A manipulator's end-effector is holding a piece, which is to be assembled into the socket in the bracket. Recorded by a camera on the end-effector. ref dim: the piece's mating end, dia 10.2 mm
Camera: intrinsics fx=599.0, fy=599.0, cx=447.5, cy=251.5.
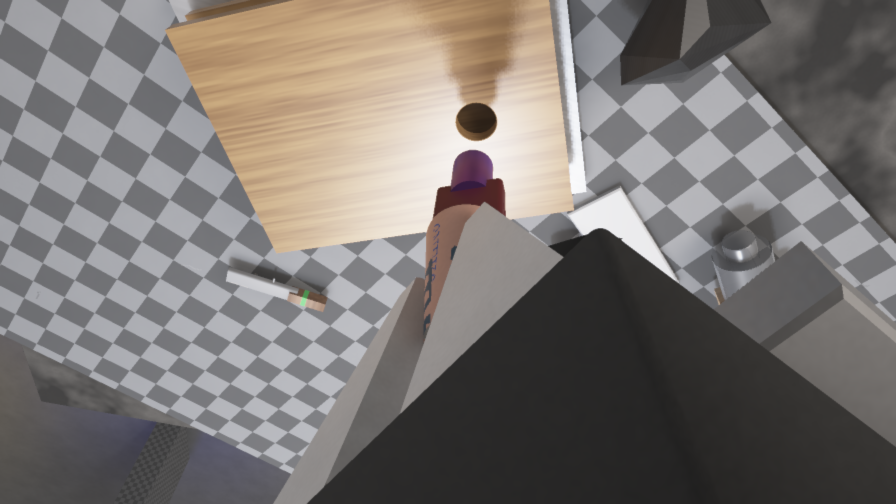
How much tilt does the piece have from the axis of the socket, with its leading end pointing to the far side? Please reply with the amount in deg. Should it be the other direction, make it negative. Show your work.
Leading end at (473, 166)
20 mm back along its center line: (469, 210)
If it were straight, that would be at (470, 210)
The difference has a component of 0.0 px to the near side
At about 3.65 px/mm, that's 0.0 / 3.65 = 0.0 mm
Its rear end leans asin(0.0 / 20) = 0° that way
Final answer: 0
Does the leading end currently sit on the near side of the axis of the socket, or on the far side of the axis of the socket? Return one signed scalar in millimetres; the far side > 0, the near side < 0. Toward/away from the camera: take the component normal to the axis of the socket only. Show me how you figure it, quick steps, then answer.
Leading end at (473, 166), socket at (476, 122)
Gap along the axis ≈ 19.9 mm
Pushed straight in, it lands at (475, 131)
Its miss has a component of 8.8 px to the far side
Scale that way ≈ 3.29 px/mm
Offset = 8.8 / 3.29 = 2.7 mm
Final answer: 2.7
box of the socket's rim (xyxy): [456, 103, 496, 140]
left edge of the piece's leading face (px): (454, 165)
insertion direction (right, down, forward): [0.07, -0.61, 0.79]
